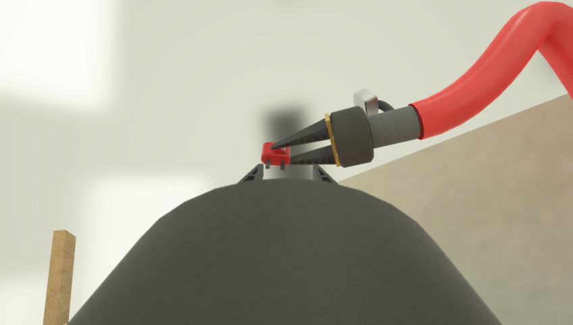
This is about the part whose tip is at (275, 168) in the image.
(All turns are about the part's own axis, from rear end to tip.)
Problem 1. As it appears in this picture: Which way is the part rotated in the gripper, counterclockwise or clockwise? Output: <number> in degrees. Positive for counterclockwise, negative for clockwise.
-24
